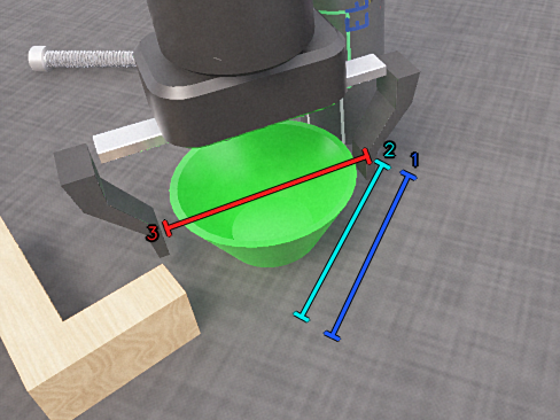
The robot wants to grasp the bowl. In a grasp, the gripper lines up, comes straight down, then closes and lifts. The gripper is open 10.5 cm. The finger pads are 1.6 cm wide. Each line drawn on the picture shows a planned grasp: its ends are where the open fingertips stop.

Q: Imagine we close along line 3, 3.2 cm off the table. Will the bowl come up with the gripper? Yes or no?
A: Yes
